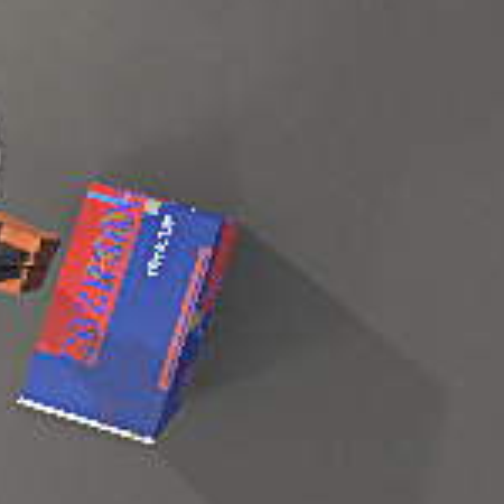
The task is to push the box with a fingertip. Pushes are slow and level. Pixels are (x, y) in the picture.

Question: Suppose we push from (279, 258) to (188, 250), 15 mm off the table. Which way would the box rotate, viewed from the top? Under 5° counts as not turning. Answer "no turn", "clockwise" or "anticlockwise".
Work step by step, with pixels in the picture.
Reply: In the picture, it goes mostly left.
The center of mass is at (140, 302). Projected to the push's height, it's at (149, 298).
The push's line passes above the center of mass.
Pushing left, above the center of mass, turns it counterclockwise.
Answer: anticlockwise
